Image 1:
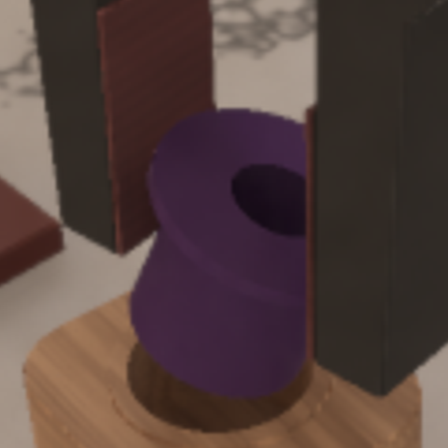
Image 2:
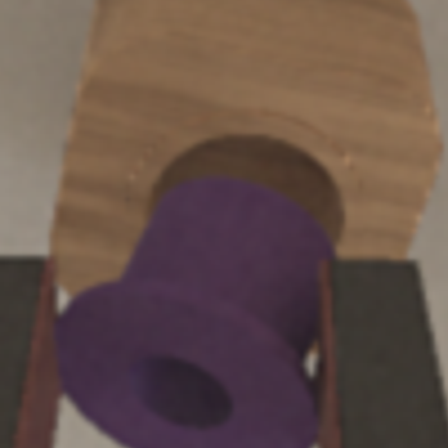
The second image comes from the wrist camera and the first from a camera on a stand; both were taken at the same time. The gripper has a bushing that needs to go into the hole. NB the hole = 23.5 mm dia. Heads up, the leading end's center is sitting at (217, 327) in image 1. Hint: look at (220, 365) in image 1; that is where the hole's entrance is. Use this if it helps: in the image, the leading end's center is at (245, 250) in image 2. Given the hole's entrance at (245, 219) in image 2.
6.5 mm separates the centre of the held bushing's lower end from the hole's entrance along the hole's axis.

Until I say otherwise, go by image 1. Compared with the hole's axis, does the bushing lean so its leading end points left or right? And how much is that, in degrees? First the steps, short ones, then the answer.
Leading end at (217, 327)
20 mm back along its center line: (275, 210)
If it were straight, that would be at (207, 198)
The difference has a component of 66.2 px right
At about 8.68 px/mm, that's 66.2 / 8.68 = 7.6 mm
Its tail end leans asin(7.6 / 20) = 22° that way, so its leading end points left
Final answer: 22° left
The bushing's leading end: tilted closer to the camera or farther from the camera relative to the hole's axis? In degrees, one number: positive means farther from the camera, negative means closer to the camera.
4
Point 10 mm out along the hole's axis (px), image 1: (215, 305)
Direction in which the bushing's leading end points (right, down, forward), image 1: [-0.32, 0.63, 0.71]
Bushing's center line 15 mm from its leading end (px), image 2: (201, 346)
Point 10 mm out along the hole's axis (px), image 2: (244, 267)
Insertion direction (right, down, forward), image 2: [0.01, -0.59, 0.80]
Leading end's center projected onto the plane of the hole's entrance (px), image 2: (245, 219)
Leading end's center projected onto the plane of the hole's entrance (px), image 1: (220, 366)
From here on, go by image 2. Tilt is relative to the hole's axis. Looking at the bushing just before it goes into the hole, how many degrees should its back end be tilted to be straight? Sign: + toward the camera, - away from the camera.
+13°
